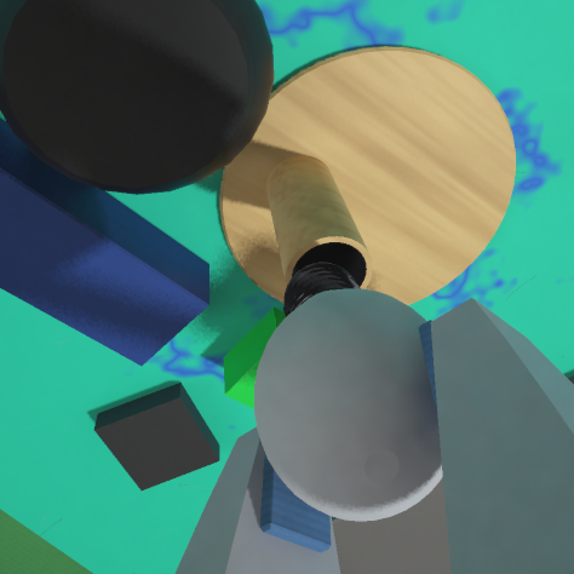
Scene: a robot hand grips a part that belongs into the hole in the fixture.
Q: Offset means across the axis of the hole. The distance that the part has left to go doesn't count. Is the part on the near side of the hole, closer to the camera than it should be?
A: Yes
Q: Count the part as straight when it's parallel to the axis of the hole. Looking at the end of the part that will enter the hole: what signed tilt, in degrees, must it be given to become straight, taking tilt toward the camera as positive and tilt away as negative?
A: 19°
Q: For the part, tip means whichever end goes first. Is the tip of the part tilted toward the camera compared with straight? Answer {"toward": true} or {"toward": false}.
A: {"toward": false}
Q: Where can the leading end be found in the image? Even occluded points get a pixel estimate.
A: (321, 298)
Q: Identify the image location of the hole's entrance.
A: (329, 274)
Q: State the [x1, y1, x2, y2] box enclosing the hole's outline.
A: [291, 242, 366, 304]
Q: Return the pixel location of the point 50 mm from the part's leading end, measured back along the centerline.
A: (381, 464)
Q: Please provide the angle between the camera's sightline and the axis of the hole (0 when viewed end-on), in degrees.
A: 40°
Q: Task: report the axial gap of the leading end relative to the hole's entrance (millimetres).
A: 9 mm
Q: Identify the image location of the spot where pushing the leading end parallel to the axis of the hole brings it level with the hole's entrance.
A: (313, 271)
